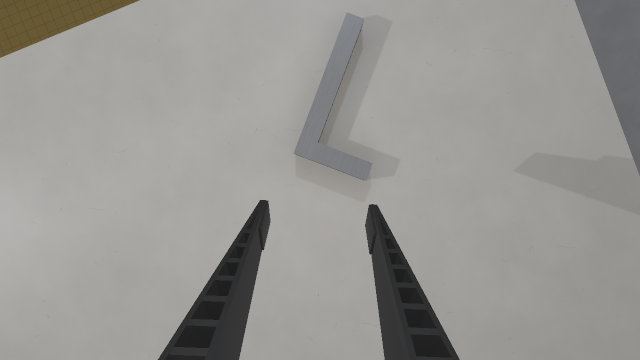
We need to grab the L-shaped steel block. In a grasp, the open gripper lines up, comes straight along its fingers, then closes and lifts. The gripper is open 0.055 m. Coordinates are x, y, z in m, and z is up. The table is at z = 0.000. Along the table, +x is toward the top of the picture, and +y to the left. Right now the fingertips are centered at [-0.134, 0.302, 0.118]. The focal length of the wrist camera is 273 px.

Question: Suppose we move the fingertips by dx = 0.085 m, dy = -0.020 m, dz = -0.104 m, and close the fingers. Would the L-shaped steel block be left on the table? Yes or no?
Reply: Yes
